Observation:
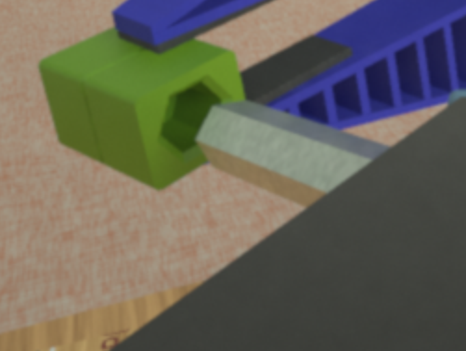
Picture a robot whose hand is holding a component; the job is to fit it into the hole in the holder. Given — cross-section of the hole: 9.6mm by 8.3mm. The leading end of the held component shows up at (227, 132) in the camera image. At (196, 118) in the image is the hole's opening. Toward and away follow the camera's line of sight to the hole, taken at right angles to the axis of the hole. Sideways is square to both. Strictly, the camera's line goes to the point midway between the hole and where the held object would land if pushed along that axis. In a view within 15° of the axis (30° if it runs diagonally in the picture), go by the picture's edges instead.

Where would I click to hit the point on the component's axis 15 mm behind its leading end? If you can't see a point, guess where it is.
(290, 156)

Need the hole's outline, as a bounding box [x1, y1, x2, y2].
[165, 84, 225, 153]

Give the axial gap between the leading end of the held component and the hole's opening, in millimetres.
9.2

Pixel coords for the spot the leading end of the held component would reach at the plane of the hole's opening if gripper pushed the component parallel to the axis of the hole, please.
(183, 114)

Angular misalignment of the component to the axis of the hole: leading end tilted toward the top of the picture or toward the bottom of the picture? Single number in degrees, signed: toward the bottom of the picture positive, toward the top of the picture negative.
1

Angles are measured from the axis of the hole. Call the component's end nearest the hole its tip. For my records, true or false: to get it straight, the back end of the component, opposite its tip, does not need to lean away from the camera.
False

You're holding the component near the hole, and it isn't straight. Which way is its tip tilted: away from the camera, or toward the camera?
away

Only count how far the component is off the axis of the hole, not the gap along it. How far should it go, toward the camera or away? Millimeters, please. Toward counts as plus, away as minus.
-2.2 mm

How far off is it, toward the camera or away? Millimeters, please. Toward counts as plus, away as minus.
+2.2 mm

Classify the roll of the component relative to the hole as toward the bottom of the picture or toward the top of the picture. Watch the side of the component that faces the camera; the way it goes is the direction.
Up

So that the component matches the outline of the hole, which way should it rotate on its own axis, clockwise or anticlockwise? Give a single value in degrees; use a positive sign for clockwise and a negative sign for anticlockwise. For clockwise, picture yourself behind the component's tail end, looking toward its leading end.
-17
